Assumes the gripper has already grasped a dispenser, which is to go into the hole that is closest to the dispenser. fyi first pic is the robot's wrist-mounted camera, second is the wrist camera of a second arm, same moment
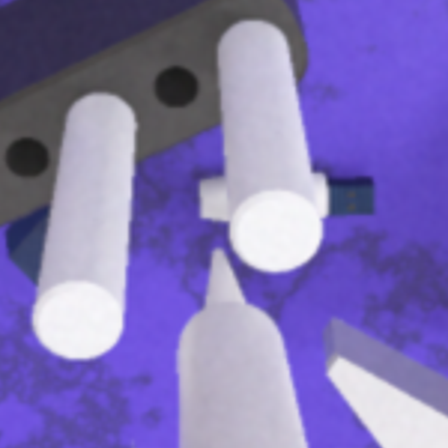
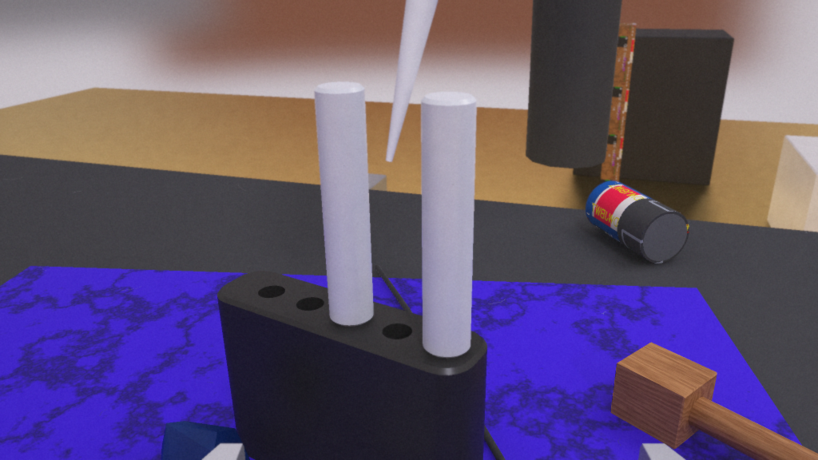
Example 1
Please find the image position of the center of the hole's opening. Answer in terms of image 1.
[176, 87]

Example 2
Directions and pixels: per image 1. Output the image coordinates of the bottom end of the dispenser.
[218, 253]

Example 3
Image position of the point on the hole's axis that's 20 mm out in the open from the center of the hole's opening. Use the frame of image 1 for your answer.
[176, 131]

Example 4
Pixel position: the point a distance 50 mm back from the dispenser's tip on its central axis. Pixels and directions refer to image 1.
[231, 362]

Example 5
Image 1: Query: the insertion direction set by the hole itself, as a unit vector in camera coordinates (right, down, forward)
[0.00, -0.33, 0.94]

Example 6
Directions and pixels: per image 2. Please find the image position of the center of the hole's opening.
[397, 331]

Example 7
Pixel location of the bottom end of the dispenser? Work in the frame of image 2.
[388, 160]

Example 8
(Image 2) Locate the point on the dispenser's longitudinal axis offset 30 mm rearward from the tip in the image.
[413, 40]

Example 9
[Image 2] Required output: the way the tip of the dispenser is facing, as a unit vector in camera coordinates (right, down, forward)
[-0.21, 0.95, 0.25]

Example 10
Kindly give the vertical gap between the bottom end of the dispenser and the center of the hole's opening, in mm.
55 mm

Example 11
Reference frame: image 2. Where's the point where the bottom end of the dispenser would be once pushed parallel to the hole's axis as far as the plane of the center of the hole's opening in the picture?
[394, 346]

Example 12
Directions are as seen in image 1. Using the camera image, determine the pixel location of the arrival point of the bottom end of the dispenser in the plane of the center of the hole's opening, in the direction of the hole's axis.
[211, 110]

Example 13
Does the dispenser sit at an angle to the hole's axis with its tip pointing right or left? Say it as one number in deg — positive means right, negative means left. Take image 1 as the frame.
-1

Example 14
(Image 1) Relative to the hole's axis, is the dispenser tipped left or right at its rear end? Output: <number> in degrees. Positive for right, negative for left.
+1

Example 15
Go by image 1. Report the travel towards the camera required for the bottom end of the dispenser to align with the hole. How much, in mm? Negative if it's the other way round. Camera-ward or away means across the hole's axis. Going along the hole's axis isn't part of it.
+5

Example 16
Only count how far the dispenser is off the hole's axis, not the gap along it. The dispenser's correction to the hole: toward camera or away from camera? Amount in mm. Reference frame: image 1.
Toward camera, 5 mm.

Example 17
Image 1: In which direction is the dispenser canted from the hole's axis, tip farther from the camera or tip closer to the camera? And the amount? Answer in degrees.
Farther, 15°

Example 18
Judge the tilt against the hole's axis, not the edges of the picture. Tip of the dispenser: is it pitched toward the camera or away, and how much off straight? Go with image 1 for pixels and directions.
Away, 15°

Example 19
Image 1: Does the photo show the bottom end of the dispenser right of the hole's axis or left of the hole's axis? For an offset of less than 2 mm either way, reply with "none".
Right

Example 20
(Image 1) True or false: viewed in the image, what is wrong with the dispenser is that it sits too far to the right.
True

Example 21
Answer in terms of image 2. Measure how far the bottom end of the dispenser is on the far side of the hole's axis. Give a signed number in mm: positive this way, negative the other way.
-8

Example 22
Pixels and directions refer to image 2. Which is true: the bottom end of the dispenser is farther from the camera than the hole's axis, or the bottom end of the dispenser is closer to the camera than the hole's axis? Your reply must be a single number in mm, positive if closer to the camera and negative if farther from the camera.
+8
